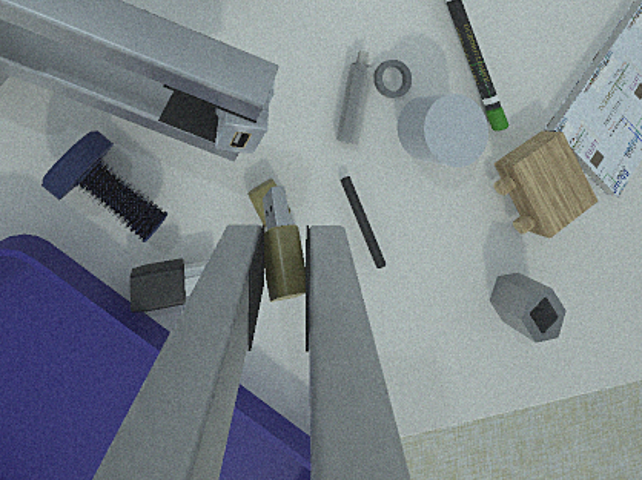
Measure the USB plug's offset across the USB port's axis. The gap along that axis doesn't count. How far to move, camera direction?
7.3 mm away from the camera.
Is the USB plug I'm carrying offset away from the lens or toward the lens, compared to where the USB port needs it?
It's offset toward the lens.
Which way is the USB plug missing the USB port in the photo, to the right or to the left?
It's missing it to the right.
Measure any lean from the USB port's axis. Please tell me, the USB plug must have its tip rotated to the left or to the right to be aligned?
To the right.
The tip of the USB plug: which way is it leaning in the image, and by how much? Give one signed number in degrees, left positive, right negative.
11°
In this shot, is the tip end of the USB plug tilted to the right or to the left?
It's tilted to the left.
